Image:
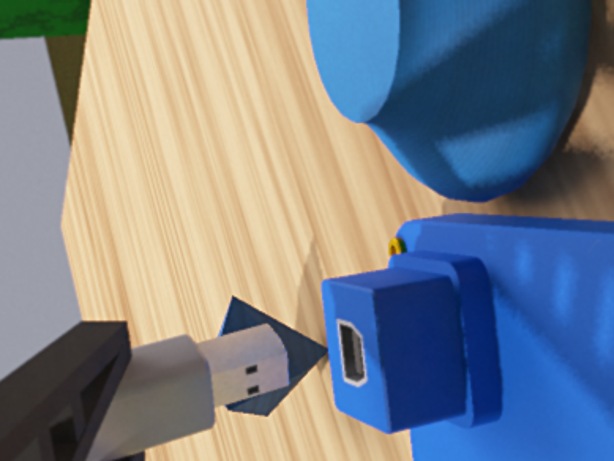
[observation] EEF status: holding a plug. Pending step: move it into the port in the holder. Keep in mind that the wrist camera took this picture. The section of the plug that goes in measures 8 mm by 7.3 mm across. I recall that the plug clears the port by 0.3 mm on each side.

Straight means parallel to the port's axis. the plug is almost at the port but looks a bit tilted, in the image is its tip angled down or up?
its tip is angled up.

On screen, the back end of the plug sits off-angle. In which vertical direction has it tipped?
Down

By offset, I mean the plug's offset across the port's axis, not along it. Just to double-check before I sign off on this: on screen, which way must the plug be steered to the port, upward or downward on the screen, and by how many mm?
Downward, 1.8 mm

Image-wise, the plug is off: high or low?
High

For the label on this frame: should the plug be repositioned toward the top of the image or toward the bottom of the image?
Bottom

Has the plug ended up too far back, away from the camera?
Yes

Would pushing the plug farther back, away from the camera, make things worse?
Yes
